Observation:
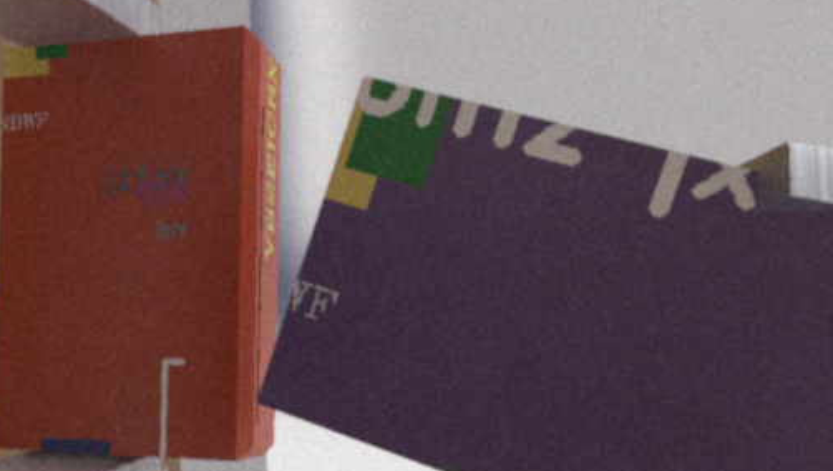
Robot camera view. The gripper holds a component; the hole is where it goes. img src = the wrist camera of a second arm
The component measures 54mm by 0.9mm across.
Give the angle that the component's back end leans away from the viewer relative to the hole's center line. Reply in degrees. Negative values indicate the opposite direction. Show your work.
If it were straight, the component would be seen about 79° from end-on
It's seen about 77° from end-on
Its back end leans 79 - 77 = 2° toward the viewer, so its tip points away from the viewer
Answer: -2
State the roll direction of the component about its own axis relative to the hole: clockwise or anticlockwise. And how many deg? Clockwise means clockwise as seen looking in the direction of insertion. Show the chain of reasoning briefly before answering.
Across its tip, its midline runs from (259, 394) to (360, 84)
Matched to the hole, that would run from (256, 395) to (362, 86)
So it's rolled about 3° anticlockwise
Answer: 3 deg anticlockwise
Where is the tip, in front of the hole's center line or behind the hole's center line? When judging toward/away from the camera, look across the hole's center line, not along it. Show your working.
Tip at (309, 241), hole at (260, 264)
Gap along the axis ≈ 10.2 mm
Pushed straight in, it lands at (246, 243)
Its miss has a component of 13.7 px toward the viewer
Scale that way ≈ 1.5 px/mm
Offset = 13.7 / 1.5 = 9.1 mm
Answer: In front
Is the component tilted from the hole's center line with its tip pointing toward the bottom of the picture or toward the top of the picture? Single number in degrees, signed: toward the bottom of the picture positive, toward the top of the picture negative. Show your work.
Tip at (309, 241)
50 mm back along its center line: (642, 344)
If it were straight, that would be at (661, 234)
The difference has a component of 109.7 px toward the bottom of the picture
At about 7.08 px/mm, that's 109.7 / 7.08 = 15.5 mm
Its back end leans asin(15.5 / 50) = 18° that way, so its tip points toward the top of the picture
Answer: -18
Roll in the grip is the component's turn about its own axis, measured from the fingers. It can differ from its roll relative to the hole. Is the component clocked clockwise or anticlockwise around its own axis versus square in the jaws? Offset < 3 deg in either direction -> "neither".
Anticlockwise
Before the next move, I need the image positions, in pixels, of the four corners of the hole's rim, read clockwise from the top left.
(262, 111), (263, 113), (258, 419), (256, 419)
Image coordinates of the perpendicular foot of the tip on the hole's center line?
(320, 263)
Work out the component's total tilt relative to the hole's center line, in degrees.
18
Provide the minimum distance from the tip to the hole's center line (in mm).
9.8
